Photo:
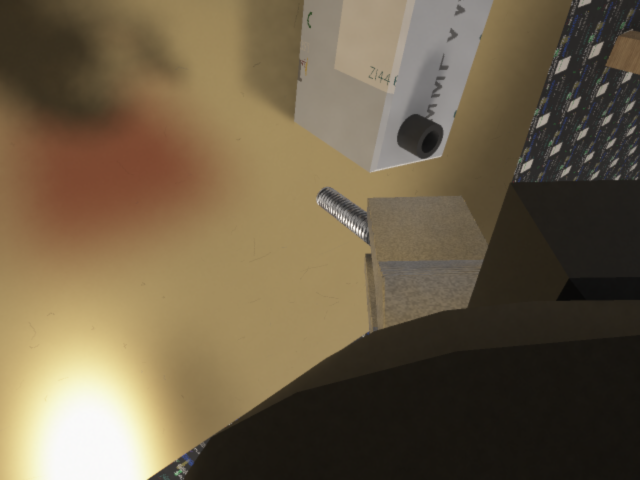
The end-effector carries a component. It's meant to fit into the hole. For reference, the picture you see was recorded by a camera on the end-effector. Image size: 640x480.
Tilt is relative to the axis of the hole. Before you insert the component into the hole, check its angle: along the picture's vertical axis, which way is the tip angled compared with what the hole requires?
Down
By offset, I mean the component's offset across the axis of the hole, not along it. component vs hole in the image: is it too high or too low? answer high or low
low
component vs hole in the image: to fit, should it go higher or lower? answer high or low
high
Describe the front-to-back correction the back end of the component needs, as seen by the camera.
Leaning away from the camera
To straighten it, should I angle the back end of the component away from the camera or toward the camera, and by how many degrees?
Away from the camera, 10 degrees
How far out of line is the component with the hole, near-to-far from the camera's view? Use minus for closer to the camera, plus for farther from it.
-27.7 mm
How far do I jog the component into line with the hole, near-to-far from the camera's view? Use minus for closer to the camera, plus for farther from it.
+27.7 mm
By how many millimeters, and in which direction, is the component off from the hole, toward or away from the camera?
27.7 mm toward the camera
